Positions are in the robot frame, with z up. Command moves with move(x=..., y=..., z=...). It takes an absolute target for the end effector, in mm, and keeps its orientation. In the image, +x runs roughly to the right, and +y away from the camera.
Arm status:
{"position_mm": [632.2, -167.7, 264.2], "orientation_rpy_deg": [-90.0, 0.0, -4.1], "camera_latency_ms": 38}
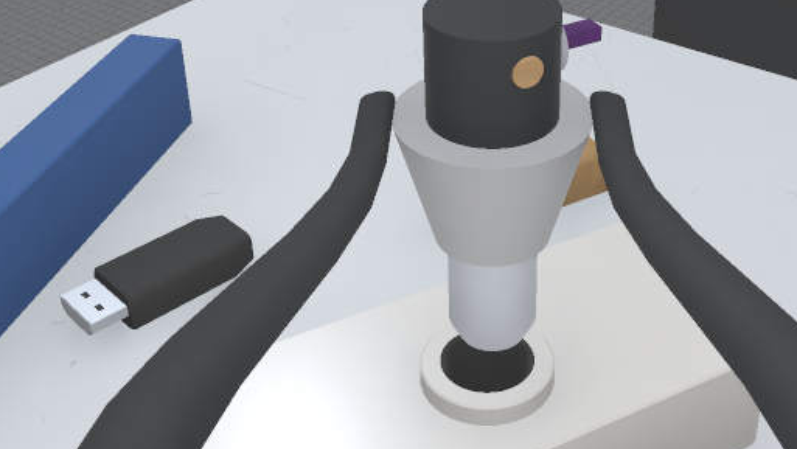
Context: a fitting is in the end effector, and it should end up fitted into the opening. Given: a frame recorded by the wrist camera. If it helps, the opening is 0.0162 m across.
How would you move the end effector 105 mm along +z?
move(x=632.2, y=-167.7, z=369.2)
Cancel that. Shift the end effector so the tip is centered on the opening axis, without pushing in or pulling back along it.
move(x=631.4, y=-166.3, z=264.2)
